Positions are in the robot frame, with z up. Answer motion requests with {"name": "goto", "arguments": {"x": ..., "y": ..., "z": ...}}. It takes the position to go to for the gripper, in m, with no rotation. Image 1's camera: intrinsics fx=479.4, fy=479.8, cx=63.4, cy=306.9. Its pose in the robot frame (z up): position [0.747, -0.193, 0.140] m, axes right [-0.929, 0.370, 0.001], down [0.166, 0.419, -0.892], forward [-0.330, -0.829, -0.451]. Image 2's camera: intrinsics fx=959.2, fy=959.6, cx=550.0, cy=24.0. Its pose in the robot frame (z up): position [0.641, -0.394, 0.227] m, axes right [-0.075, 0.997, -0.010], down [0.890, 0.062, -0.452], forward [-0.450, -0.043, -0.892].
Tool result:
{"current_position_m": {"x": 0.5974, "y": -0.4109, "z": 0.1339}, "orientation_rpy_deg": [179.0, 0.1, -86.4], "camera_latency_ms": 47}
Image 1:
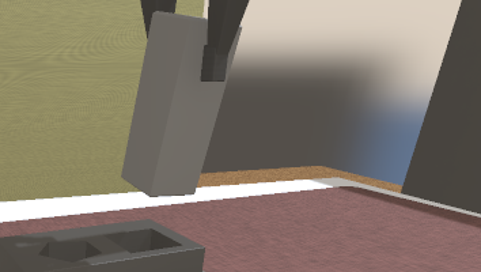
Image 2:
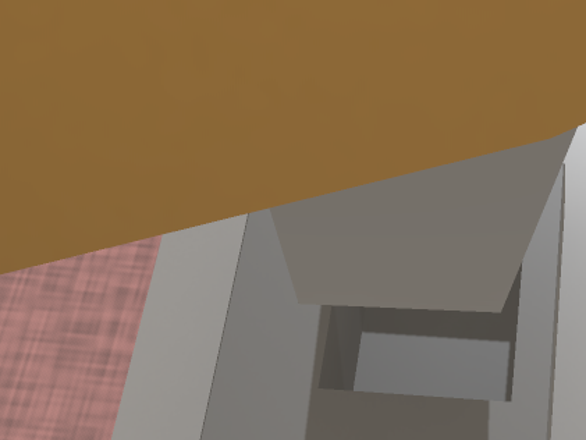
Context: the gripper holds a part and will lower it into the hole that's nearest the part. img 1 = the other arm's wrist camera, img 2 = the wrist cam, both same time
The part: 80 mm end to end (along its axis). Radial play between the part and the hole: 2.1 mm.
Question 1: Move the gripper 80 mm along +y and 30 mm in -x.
{"name": "goto", "arguments": {"x": 0.5674, "y": -0.3309, "z": 0.1339}}
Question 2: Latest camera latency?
47 ms
